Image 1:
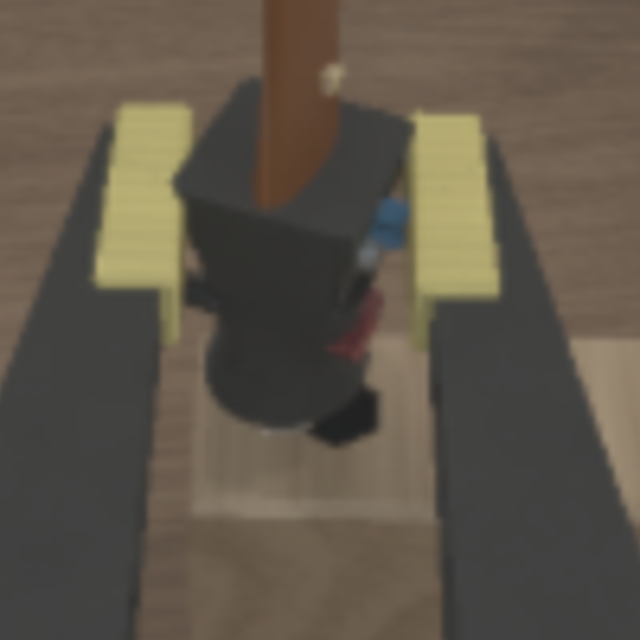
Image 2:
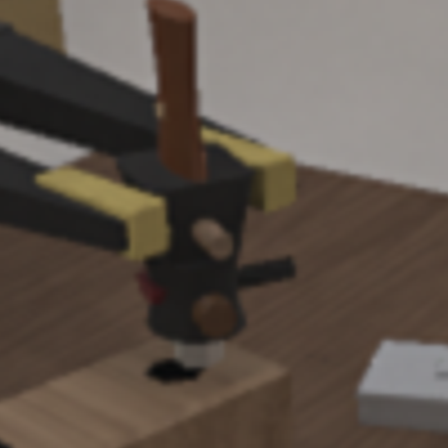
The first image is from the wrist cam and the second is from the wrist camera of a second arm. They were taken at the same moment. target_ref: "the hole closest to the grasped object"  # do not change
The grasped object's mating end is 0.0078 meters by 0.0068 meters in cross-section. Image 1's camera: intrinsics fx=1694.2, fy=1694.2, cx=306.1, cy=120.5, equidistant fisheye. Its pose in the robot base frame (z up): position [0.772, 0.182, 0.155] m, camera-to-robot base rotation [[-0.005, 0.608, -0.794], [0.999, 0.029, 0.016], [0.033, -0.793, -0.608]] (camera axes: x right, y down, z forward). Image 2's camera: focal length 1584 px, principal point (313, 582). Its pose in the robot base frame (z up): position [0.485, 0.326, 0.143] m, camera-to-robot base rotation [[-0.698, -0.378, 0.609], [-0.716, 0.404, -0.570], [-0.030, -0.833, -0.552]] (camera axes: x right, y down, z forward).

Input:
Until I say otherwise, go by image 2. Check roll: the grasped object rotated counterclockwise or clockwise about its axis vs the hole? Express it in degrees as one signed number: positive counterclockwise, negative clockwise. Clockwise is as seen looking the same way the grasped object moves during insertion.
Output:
-21
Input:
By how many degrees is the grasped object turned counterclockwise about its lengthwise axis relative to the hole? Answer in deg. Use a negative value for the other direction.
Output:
-21
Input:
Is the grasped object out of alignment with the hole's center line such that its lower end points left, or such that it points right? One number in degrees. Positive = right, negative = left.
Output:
0
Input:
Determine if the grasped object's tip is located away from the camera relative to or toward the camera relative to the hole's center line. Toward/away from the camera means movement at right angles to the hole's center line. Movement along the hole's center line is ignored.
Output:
Away
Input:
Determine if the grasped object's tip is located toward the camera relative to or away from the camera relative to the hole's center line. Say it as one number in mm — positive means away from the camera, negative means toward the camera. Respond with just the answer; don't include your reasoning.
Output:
+3.1
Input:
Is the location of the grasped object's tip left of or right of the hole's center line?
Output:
Right
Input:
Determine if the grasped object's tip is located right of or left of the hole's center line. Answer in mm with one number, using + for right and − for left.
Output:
+3.9
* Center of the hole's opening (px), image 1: (336, 409)
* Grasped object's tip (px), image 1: (284, 407)
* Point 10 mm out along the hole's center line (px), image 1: (341, 335)
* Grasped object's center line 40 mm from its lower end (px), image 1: (301, 65)
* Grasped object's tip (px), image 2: (199, 358)
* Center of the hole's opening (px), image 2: (175, 370)
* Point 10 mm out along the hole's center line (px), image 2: (170, 310)
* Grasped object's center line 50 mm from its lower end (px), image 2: (172, 31)
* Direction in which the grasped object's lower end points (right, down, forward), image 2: [0.03, 0.83, 0.56]
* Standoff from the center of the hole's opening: 0.2 mm
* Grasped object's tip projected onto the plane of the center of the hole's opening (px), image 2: (199, 359)
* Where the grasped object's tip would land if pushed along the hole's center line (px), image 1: (284, 408)
